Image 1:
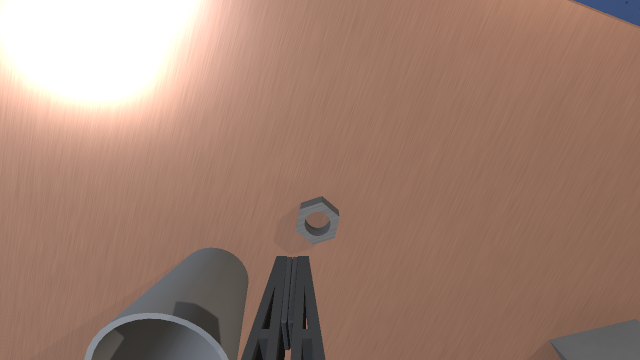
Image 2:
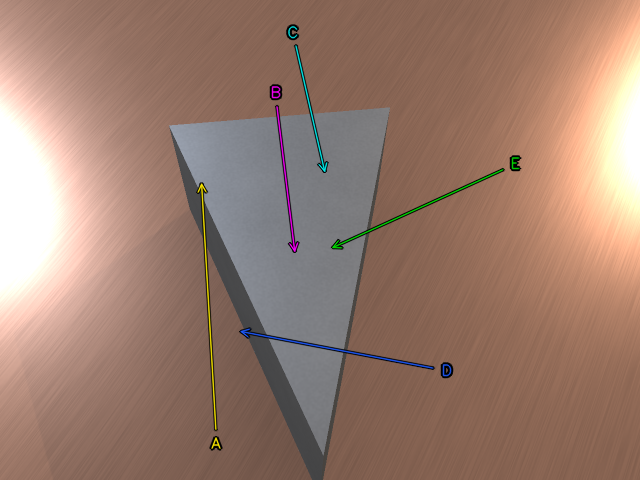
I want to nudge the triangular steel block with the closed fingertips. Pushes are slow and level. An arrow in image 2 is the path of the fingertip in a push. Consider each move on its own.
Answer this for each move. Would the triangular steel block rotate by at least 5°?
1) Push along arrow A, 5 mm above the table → Yes.
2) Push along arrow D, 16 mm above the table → Yes.
